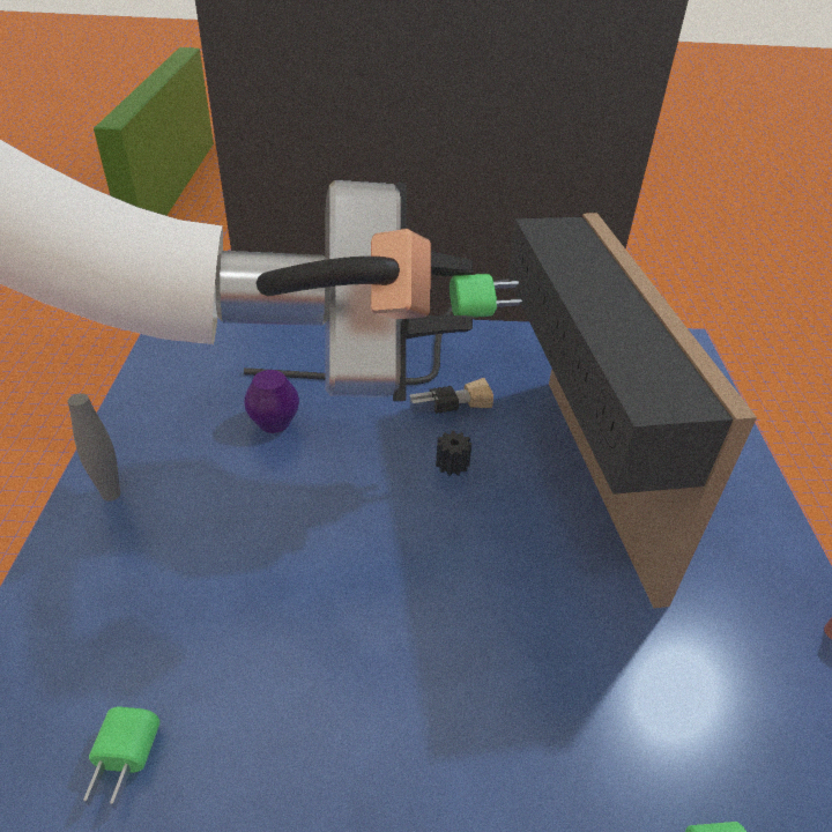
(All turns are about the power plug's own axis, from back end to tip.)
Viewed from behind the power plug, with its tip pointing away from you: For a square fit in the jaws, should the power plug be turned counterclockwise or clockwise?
clockwise
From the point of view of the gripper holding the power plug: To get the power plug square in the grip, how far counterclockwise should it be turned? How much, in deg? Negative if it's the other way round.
-14
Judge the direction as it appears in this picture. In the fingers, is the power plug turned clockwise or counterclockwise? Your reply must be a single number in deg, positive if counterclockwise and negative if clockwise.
14
